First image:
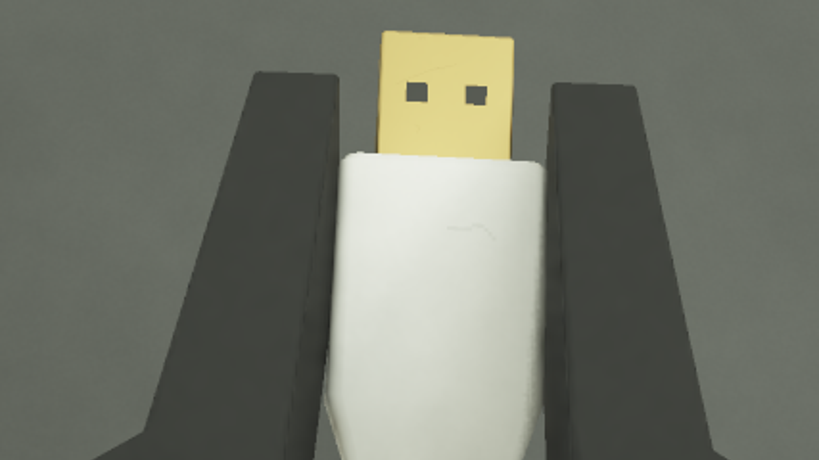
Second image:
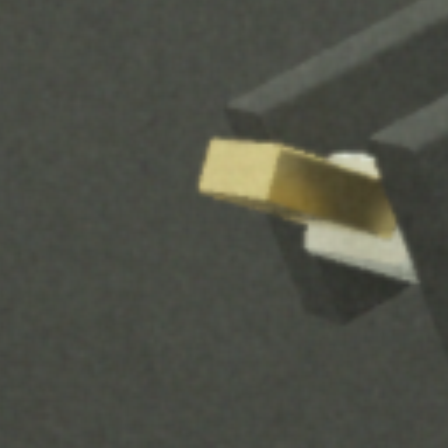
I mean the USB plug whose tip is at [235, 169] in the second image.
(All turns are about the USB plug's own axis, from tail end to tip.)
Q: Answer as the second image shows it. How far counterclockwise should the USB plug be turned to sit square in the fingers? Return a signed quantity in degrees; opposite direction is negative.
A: -4
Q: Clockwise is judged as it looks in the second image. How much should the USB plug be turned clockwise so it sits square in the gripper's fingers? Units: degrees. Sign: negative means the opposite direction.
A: 4
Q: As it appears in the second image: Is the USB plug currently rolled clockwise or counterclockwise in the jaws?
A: counterclockwise
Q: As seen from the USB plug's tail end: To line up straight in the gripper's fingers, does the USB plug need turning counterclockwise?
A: yes
